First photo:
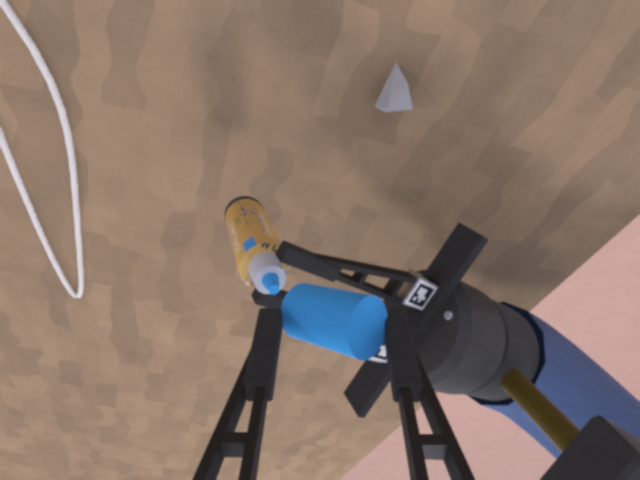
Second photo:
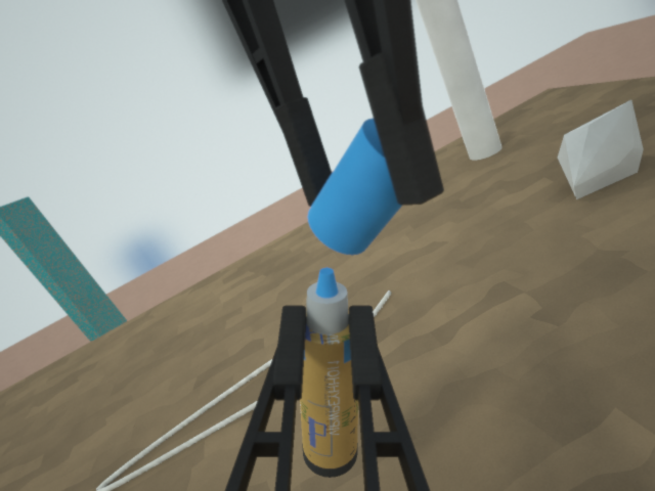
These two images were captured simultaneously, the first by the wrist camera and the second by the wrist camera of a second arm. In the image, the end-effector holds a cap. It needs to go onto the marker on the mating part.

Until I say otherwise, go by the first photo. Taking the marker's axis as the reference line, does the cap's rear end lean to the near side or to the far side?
near side
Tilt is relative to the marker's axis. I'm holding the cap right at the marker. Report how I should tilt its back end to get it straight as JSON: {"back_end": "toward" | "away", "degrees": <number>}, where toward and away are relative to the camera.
{"back_end": "away", "degrees": 5}
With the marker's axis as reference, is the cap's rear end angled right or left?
right
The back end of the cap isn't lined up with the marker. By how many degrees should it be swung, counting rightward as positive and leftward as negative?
-32°
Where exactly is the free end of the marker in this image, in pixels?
[274, 289]
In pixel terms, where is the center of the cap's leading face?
[300, 310]
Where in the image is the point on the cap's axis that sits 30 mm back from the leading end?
[366, 327]
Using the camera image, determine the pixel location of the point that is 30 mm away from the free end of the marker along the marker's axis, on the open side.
[292, 335]
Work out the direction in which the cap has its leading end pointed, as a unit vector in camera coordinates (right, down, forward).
[-0.72, -0.05, 0.70]
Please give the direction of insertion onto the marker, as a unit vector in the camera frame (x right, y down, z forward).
[-0.30, -0.39, 0.87]
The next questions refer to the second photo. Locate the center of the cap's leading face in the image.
[338, 228]
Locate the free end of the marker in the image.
[326, 271]
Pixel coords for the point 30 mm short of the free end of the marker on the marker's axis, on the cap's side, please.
[324, 181]
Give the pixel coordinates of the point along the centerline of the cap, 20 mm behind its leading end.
[374, 177]
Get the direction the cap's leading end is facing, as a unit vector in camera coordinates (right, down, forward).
[-0.45, 0.62, 0.64]
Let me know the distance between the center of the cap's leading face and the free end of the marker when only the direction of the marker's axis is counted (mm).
17.6 mm
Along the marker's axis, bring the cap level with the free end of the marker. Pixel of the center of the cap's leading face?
[338, 279]
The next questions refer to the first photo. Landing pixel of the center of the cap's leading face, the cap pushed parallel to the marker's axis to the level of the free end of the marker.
[289, 286]
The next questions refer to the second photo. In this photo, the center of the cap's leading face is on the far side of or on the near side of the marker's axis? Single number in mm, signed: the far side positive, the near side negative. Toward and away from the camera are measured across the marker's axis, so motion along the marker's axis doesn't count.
-5.0
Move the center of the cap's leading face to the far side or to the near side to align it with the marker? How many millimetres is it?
far side, 5.0 mm
